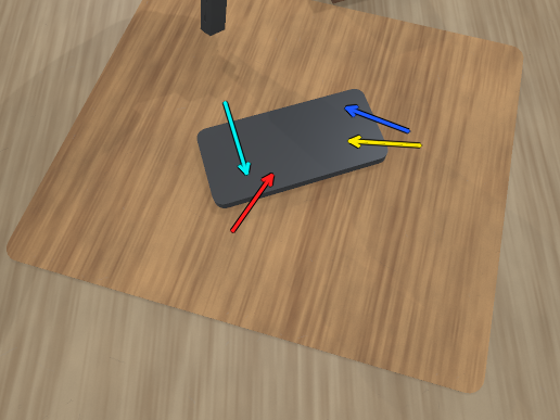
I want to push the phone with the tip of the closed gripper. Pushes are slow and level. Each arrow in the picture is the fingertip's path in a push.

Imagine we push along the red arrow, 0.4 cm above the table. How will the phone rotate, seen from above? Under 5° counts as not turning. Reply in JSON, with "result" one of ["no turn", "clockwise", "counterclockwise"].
{"result": "clockwise"}
